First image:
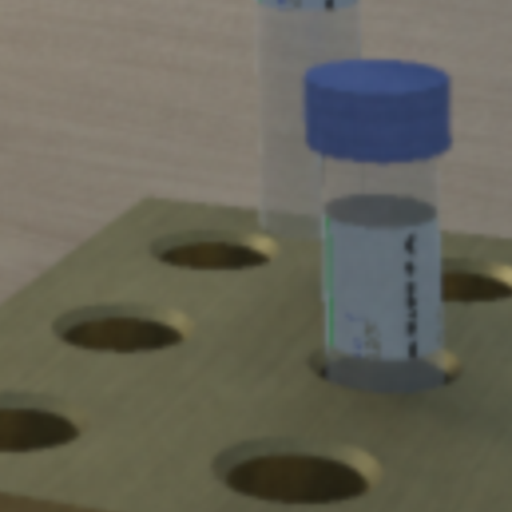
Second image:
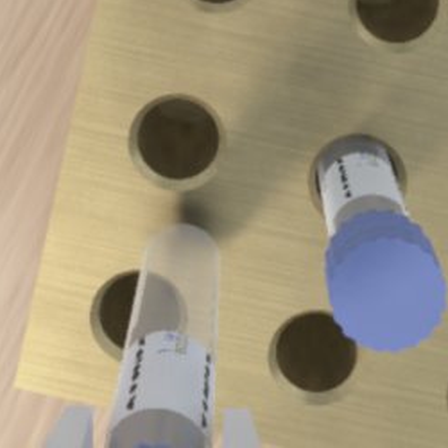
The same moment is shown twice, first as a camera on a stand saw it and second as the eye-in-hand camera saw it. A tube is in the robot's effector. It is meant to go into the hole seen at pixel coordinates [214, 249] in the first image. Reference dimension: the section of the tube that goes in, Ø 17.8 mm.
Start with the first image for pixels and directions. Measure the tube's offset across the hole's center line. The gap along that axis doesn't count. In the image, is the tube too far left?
No
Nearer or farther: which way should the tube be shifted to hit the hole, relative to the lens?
Farther
